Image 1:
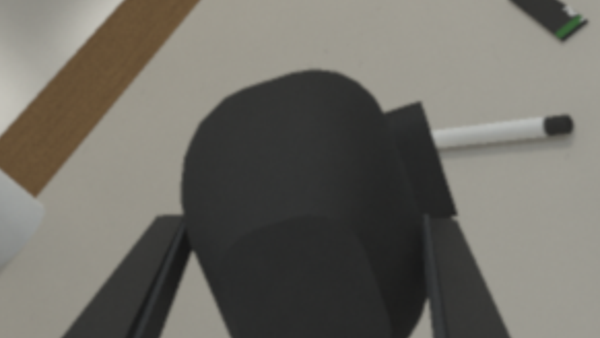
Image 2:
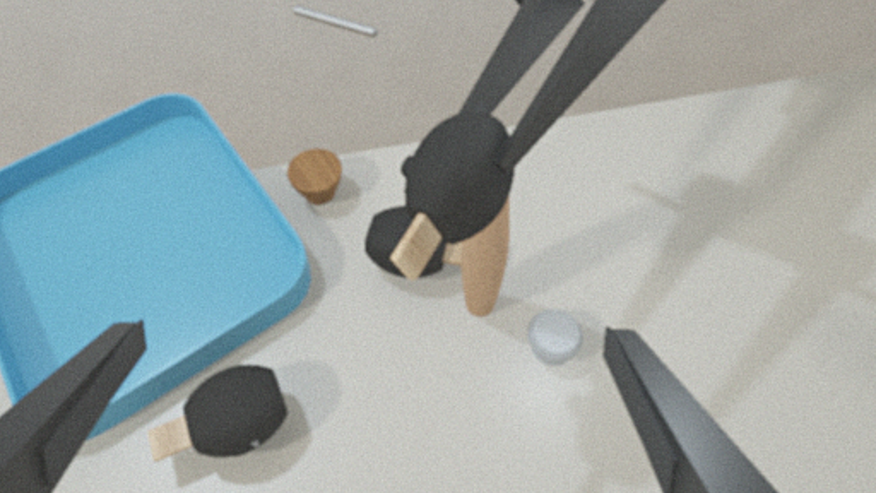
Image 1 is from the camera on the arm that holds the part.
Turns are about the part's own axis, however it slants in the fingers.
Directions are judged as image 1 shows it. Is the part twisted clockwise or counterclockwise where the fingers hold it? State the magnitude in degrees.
Counterclockwise, 18 deg
